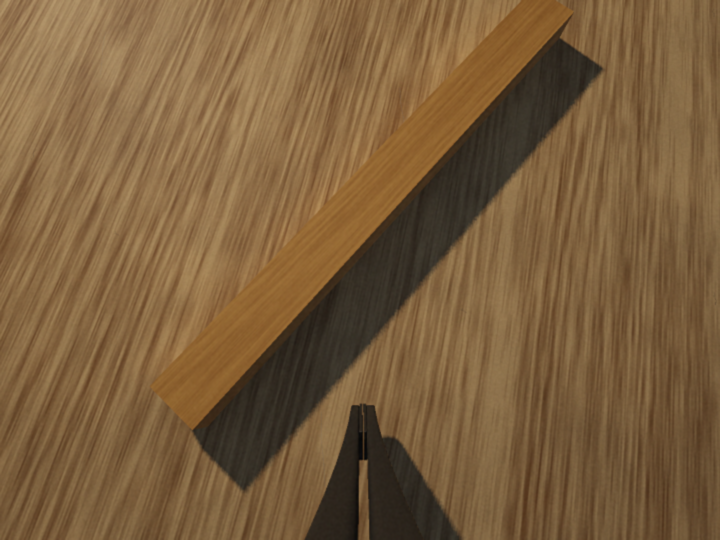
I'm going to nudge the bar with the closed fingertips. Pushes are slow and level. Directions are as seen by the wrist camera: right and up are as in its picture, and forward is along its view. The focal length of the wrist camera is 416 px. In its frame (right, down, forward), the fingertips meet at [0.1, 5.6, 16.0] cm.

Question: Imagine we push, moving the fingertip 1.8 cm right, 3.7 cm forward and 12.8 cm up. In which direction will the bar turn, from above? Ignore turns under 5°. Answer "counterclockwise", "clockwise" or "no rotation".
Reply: no rotation
